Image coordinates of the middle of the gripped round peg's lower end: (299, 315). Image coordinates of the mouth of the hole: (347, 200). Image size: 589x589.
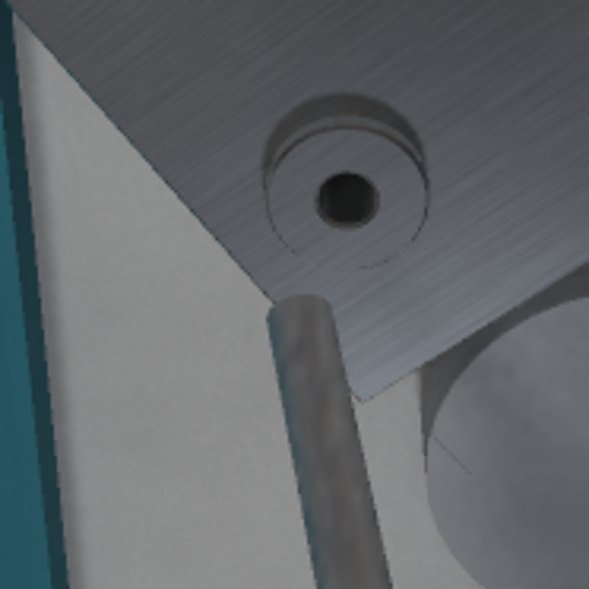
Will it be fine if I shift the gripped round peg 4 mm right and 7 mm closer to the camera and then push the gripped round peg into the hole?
No. That move goes the wrong way. Tilt the gripped round peg's back end 10° left and 20° closer to the camera, pivoting on its tip. Shift the gripped round peg 4 mm right and 7 mm farther from the camera. Then guide it straight in.
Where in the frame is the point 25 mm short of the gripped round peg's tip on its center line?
(349, 565)
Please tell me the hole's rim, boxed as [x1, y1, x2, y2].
[318, 175, 375, 225]
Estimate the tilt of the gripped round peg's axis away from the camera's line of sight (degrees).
51°
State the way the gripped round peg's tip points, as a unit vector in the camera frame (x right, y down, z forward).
[-0.13, -0.70, 0.70]
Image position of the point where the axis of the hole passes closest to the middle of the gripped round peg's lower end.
(350, 387)
